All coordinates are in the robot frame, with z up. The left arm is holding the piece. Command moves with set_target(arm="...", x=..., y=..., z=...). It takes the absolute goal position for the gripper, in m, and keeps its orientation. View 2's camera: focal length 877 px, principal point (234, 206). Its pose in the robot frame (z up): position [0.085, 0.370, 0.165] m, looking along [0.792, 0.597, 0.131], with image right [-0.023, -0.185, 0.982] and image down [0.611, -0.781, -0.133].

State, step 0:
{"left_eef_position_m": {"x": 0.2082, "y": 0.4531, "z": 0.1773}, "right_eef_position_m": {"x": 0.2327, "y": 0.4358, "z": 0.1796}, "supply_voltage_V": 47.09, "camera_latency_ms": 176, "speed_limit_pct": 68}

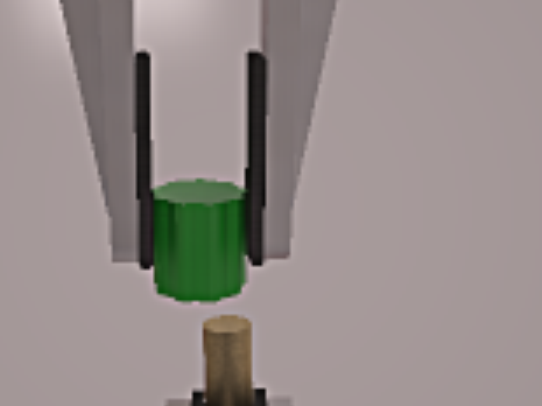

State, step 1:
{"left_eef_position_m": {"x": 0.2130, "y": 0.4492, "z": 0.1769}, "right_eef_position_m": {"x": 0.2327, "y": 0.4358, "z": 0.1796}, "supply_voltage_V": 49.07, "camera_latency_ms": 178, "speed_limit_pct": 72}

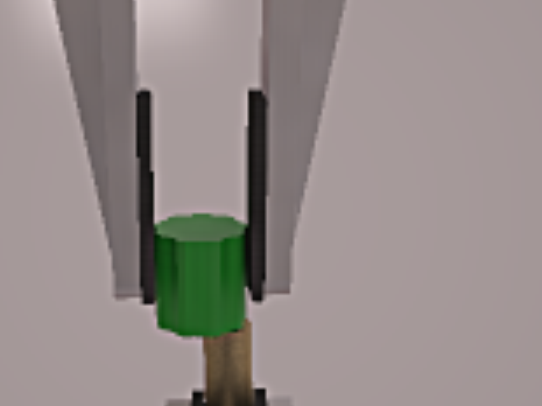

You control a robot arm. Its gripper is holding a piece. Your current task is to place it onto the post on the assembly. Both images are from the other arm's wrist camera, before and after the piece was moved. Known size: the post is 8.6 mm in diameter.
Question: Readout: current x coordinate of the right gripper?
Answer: 0.2327
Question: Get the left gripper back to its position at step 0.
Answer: set_target(arm="left", x=0.2082, y=0.4531, z=0.1773)
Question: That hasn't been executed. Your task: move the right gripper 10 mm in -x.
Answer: set_target(arm="right", x=0.2227, y=0.4358, z=0.1796)
